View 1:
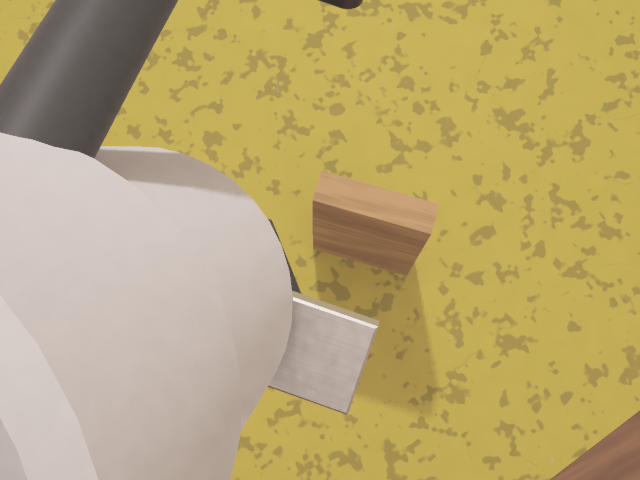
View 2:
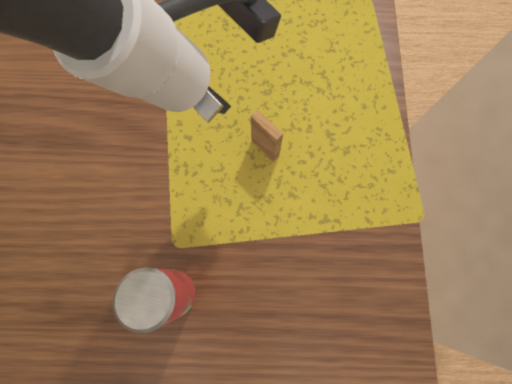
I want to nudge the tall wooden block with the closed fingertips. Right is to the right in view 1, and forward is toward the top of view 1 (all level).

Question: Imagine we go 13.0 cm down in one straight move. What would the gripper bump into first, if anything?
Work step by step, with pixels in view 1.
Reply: Path of the gripper's tip: (255, 233) to (274, 297)
Height above the table: 12.7 cm to -0.3 cm
After 12.6 cm, a finger hits the table at (265, 306).
Answer: The table
